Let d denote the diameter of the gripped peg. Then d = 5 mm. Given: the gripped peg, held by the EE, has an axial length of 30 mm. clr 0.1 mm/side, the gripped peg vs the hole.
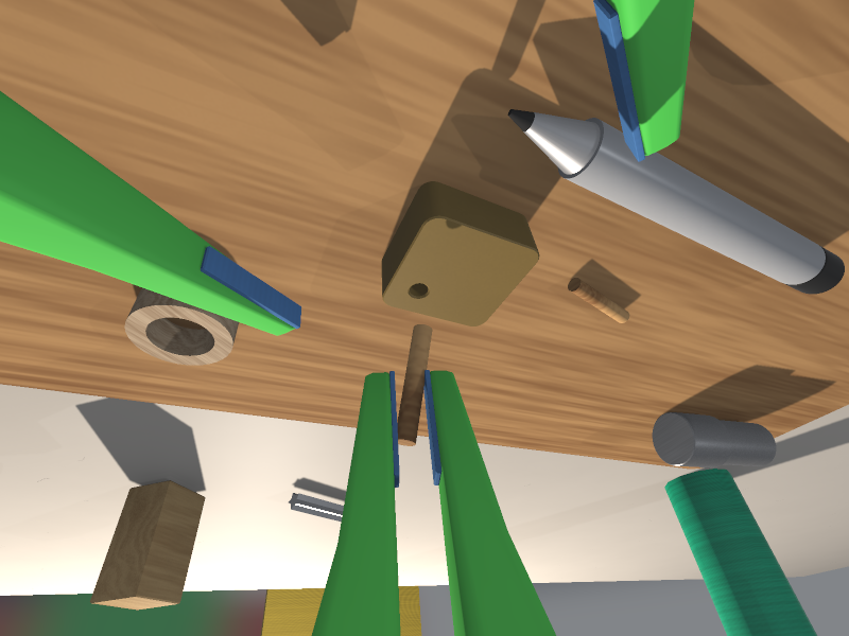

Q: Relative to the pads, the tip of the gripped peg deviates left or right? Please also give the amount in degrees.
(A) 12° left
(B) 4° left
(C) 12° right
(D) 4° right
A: C
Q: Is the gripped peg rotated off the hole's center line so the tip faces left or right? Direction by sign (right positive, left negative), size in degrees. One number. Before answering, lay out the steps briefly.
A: Tip at (422, 329)
20 mm back along its center line: (411, 401)
If it were straight, that would be at (429, 396)
The difference has a component of 18.7 px left
At about 4.27 px/mm, that's 18.7 / 4.27 = 4.4 mm
Its back end leans asin(4.4 / 20) = 13° that way, so its tip points right
Answer: 13
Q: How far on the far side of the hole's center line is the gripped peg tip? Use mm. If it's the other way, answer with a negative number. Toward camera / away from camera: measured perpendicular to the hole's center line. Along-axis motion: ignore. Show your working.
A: Tip at (422, 329), hole at (419, 291)
Gap along the axis ≈ 13.8 mm
Pushed straight in, it lands at (419, 291)
Its miss has a component of 0.1 px towards the camera
Scale that way ≈ 2.46 px/mm
Offset = 0.1 / 2.46 = 0.0 mm
Answer: 0.0
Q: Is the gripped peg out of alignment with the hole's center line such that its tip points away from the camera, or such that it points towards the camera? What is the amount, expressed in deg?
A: Towards, 8°
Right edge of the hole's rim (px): (428, 290)
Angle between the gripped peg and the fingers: 18°
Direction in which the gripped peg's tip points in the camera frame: [0.13, -0.84, 0.52]
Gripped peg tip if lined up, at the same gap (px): (422, 329)
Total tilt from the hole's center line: 15°
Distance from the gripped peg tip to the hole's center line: 0.0 mm
